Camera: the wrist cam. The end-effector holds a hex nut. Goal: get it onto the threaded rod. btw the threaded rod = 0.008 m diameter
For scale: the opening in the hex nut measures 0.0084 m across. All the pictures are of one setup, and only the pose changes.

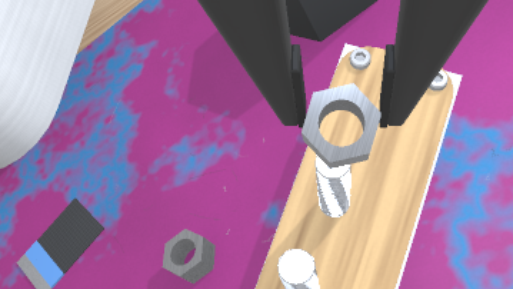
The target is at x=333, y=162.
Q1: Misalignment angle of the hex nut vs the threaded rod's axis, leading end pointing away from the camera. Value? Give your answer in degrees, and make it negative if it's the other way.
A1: 16

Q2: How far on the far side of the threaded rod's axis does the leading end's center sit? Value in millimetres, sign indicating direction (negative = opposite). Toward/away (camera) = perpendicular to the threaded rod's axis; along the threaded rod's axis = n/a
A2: -0.5

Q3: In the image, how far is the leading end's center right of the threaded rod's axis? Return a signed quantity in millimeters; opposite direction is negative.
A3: 1.8

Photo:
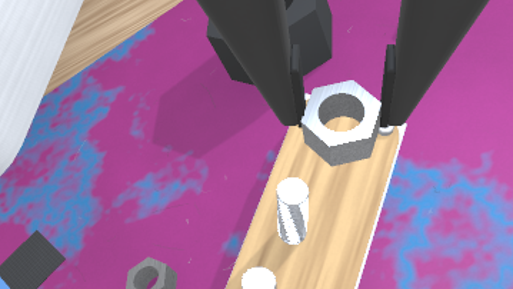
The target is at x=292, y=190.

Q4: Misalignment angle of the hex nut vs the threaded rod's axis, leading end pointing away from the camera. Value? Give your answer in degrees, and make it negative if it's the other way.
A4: 0

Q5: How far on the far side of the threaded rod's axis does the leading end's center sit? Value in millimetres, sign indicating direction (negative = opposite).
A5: -3.3

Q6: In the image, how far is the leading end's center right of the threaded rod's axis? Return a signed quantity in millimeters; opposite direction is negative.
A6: 9.7

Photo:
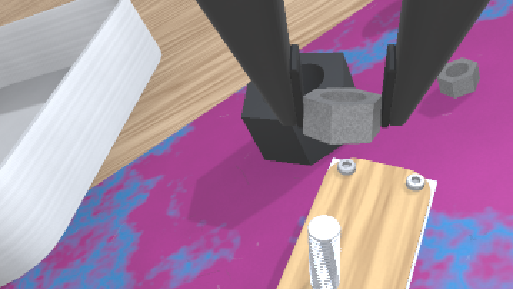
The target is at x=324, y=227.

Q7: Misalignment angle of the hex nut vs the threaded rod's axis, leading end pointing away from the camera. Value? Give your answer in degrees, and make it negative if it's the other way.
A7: -25

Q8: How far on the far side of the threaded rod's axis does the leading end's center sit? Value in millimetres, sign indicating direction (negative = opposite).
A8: -2.3

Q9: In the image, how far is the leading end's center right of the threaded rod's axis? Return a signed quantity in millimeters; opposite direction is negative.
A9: 3.7

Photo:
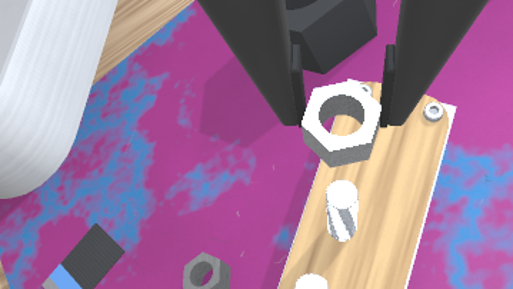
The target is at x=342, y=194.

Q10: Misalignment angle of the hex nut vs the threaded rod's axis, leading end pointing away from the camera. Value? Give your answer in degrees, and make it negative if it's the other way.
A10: 0

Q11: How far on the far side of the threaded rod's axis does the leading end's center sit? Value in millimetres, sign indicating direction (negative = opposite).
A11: 0.0

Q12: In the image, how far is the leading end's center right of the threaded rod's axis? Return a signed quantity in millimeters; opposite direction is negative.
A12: 0.0

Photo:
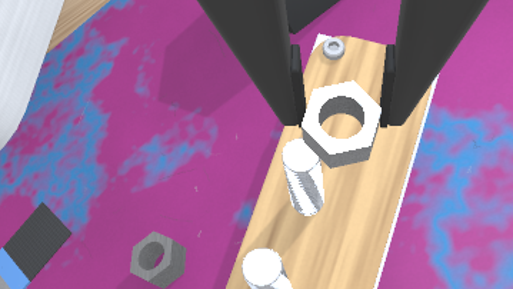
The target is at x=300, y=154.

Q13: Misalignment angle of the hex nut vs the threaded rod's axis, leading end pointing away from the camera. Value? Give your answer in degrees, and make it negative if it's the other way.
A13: 5

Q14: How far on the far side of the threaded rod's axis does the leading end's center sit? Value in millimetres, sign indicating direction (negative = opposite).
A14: 0.3

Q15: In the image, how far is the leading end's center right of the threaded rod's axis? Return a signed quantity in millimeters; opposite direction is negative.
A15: 8.2
